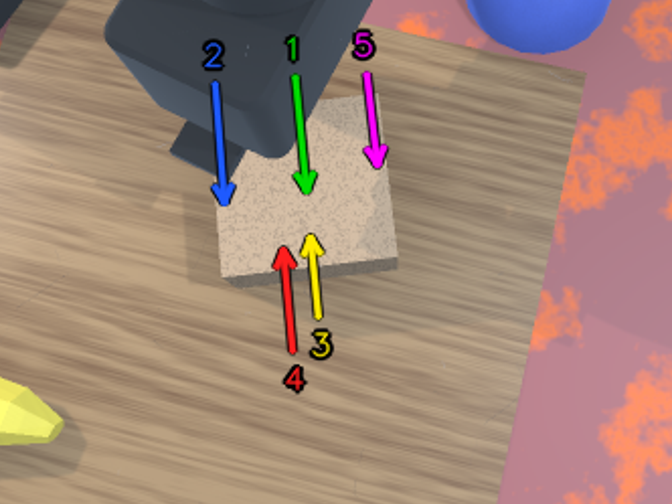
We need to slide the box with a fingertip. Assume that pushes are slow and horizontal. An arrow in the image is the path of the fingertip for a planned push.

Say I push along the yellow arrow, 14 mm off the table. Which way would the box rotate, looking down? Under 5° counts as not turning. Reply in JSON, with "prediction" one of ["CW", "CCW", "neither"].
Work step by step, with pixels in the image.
The push goes from [318, 316] to [310, 237].
In the image, it goes mostly up.
The center of mass is at [306, 193].
The push's line passes through the center of mass.
Pushing up, through the center of mass, slides it with almost no turn.
Answer: {"prediction": "neither"}
